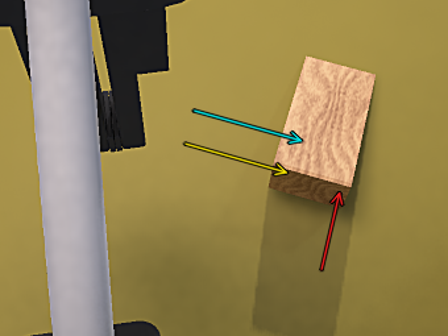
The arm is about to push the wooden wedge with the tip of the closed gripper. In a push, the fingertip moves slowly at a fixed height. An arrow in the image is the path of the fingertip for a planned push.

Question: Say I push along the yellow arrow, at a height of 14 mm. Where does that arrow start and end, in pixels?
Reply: From (185, 143) to (286, 172)

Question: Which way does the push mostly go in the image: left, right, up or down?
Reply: right

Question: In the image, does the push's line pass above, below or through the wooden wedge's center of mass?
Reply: Below it

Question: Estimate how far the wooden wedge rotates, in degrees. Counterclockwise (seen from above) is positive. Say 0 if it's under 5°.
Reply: 23
